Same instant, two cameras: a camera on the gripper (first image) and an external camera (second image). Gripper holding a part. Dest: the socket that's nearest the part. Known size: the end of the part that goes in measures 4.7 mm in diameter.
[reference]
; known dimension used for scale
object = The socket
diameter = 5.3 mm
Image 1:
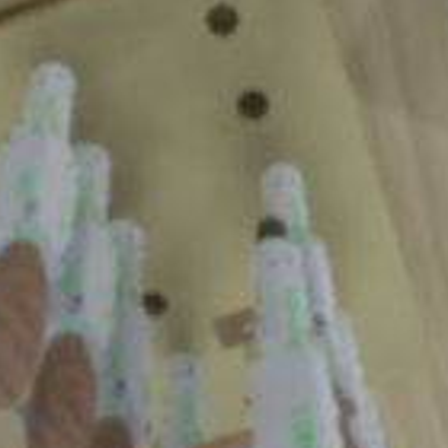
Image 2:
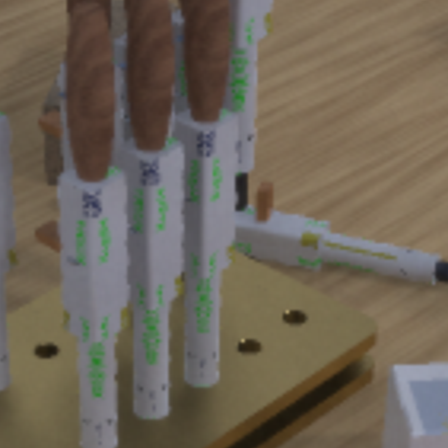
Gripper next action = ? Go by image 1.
Move the part 0.49 cm nearer to the camera. Then guide it straight in.
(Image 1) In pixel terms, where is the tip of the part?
(271,230)
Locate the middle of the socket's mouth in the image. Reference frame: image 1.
(252,105)
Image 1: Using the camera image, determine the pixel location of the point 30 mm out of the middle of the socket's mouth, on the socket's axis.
(263,185)
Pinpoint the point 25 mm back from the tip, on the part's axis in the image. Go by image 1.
(282,319)
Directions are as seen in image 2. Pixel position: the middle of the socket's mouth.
(249,346)
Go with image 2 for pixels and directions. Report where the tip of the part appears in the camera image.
(235,205)
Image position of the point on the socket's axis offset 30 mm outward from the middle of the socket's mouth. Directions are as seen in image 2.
(253,220)
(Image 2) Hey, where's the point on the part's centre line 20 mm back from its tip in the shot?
(237,112)
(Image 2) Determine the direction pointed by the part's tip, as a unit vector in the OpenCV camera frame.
[-0.04, 0.78, 0.62]
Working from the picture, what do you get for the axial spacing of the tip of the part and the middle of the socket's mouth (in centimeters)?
3.50
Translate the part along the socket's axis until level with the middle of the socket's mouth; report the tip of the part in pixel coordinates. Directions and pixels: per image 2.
(231,355)
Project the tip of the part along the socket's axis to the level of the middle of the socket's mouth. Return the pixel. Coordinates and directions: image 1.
(258,132)
